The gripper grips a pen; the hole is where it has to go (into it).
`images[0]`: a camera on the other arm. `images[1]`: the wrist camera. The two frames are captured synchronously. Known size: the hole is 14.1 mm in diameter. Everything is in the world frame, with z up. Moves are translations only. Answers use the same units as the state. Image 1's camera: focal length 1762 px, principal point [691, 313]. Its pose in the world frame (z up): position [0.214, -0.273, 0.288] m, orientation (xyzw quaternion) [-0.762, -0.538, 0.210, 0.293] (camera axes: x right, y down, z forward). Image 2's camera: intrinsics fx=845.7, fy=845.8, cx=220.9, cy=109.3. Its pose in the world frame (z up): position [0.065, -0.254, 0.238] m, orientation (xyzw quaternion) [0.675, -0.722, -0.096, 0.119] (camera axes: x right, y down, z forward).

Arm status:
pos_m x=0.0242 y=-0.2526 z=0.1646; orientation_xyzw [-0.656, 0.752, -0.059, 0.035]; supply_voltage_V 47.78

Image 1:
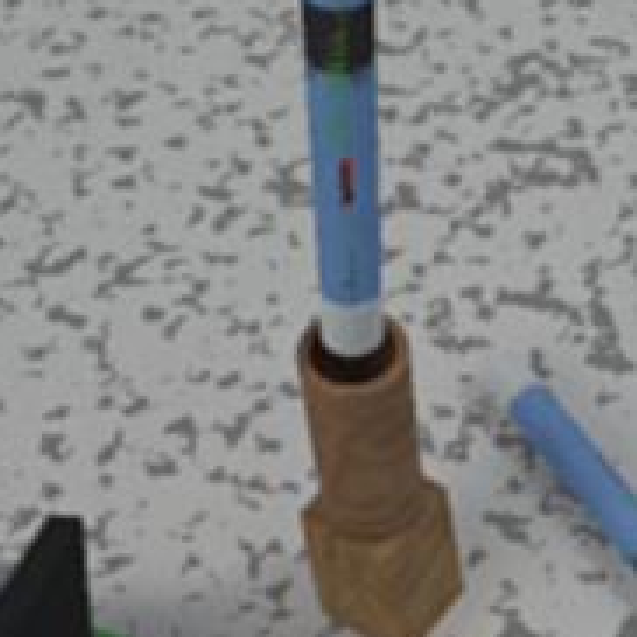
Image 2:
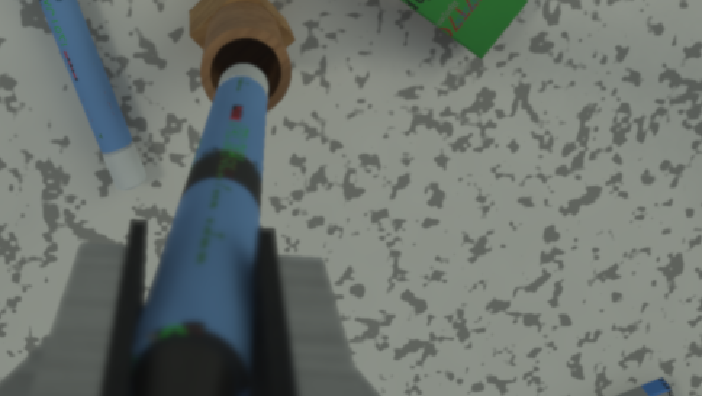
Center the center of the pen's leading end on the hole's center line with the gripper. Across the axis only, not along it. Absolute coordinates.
x=0.0269 y=-0.2532 z=0.1645
